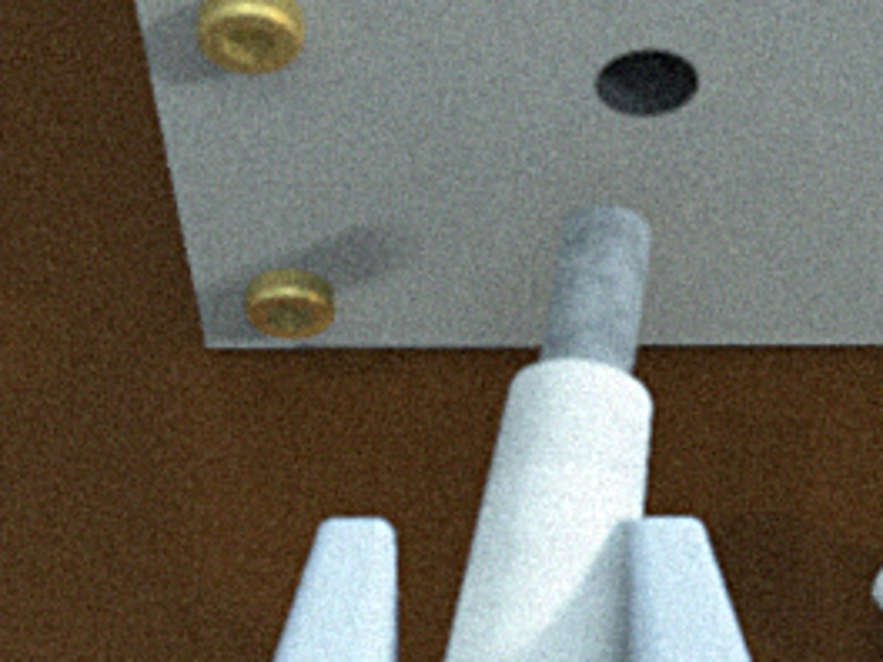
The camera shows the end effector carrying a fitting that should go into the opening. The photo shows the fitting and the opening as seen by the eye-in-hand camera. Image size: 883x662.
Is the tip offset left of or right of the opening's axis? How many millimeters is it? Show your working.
Tip at (606,231), opening at (647,83)
Gap along the axis ≈ 5.1 mm
Pushed straight in, it lands at (605,151)
Its miss has a component of 43.5 px left
Scale that way ≈ 19.24 px/mm
Offset = 43.5 / 19.24 = 2.3 mm
Answer: Left, 2.3 mm
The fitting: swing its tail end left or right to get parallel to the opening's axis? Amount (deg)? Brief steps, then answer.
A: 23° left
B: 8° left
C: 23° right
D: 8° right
Tip at (606,231)
20 mm back along its center line: (554,564)
If it were straight, that would be at (614,569)
The difference has a component of 59.8 px left
At about 20.43 px/mm, that's 59.8 / 20.43 = 2.9 mm
Its tail end leans asin(2.9 / 20) = 8° that way, so its tip points right
Answer: D
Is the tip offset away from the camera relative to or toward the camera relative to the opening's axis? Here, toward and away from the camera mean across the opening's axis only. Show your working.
Tip at (606,231), opening at (647,83)
Gap along the axis ≈ 5.1 mm
Pushed straight in, it lands at (605,151)
Its miss has a component of 65.7 px away from the camera
Scale that way ≈ 12.18 px/mm
Offset = 65.7 / 12.18 = 5.4 mm
Answer: Away
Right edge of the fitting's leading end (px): (651,234)
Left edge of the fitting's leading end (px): (562,227)
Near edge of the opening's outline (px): (646,49)
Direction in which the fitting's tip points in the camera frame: [0.15, -0.90, 0.41]
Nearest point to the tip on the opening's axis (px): (649,165)
